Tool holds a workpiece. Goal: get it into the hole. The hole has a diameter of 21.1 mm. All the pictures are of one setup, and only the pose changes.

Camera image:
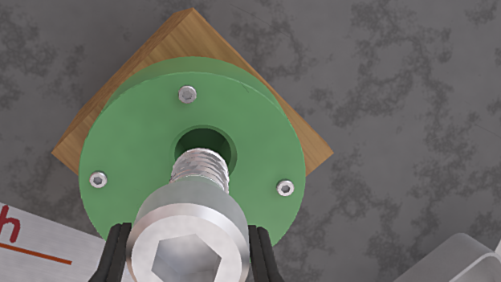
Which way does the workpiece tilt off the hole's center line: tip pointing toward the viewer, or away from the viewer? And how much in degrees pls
0°
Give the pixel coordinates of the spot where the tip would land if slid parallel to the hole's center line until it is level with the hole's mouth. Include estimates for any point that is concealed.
(200, 163)
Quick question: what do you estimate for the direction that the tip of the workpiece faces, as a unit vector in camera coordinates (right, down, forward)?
[0.08, -0.26, 0.96]

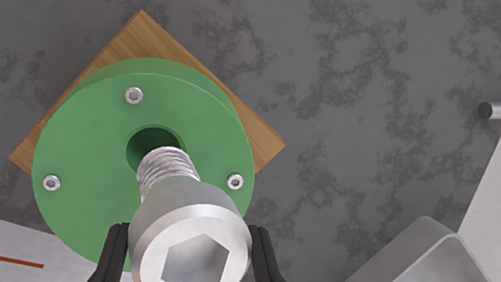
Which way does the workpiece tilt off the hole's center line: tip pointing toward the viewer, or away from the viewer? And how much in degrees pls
0°
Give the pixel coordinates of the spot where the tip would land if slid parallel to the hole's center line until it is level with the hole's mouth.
(165, 155)
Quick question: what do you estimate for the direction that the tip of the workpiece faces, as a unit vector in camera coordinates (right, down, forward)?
[-0.23, -0.28, 0.93]

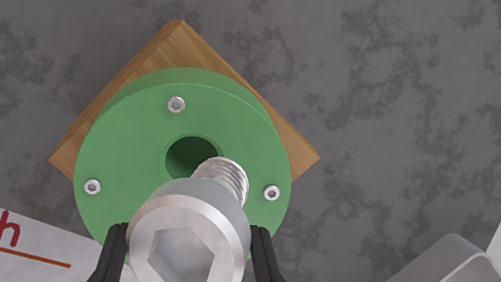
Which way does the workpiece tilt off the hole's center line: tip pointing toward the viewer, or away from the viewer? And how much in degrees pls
away, 7°
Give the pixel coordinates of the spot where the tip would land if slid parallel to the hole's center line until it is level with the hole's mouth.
(219, 164)
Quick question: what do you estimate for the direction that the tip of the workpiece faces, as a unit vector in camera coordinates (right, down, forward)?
[0.26, -0.15, 0.95]

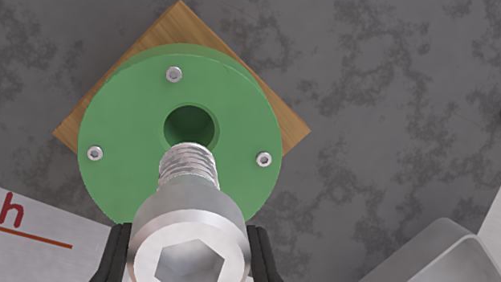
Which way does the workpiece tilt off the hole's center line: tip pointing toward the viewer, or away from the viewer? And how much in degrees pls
toward, 5°
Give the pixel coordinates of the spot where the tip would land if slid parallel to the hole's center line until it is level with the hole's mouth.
(189, 138)
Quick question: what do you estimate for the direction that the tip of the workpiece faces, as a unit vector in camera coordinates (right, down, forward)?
[-0.03, -0.33, 0.94]

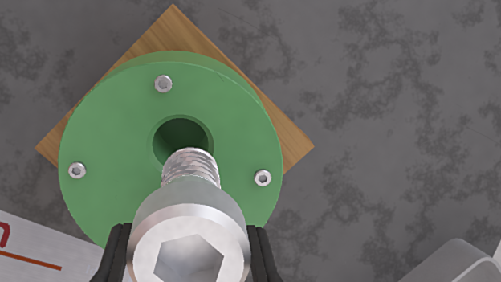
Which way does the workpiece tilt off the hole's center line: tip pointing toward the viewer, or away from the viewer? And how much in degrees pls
toward, 3°
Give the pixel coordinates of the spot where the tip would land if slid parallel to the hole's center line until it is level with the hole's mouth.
(191, 161)
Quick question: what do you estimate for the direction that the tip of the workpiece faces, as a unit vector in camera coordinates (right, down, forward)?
[-0.01, -0.26, 0.96]

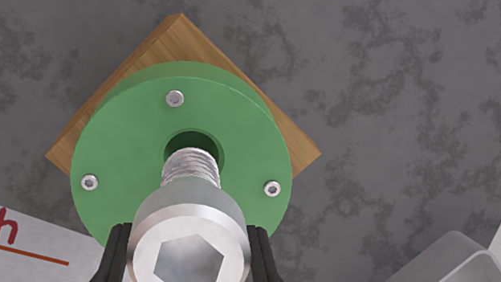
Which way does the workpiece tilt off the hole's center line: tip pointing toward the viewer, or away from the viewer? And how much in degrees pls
0°
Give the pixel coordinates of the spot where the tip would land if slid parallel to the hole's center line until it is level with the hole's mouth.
(191, 159)
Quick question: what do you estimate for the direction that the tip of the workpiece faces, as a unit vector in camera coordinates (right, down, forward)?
[-0.01, -0.26, 0.96]

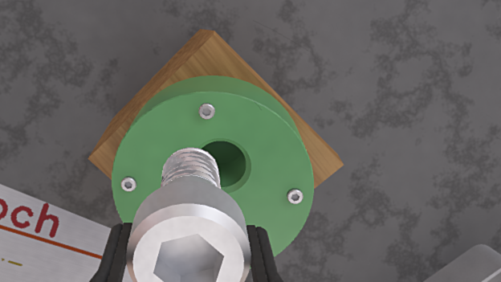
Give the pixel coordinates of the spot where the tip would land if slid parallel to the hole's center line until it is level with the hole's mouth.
(196, 144)
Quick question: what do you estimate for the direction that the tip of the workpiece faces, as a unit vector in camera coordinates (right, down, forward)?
[-0.01, -0.26, 0.96]

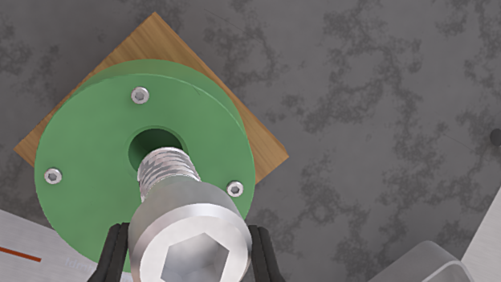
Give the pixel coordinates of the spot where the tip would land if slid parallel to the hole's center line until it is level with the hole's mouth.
(167, 156)
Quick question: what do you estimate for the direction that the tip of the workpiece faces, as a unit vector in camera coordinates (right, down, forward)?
[-0.23, -0.27, 0.93]
